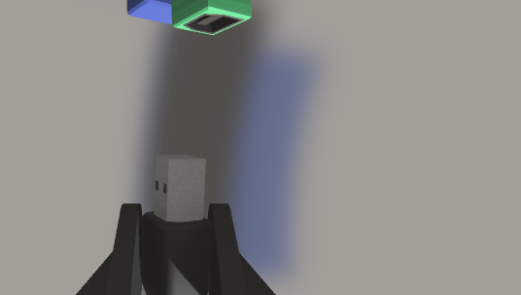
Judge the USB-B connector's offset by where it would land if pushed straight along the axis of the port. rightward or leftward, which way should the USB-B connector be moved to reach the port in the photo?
rightward
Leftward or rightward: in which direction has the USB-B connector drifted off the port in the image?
Leftward
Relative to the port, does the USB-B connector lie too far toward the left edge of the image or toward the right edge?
It lies too far toward the left edge.
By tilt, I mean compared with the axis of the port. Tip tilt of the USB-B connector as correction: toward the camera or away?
As correction, the tip should be tilted 7° away from the camera.
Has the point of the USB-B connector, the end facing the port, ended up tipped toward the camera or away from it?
Toward the camera
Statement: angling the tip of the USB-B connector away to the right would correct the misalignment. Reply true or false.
false
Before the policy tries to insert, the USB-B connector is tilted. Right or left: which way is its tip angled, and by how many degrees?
Right, 5 degrees
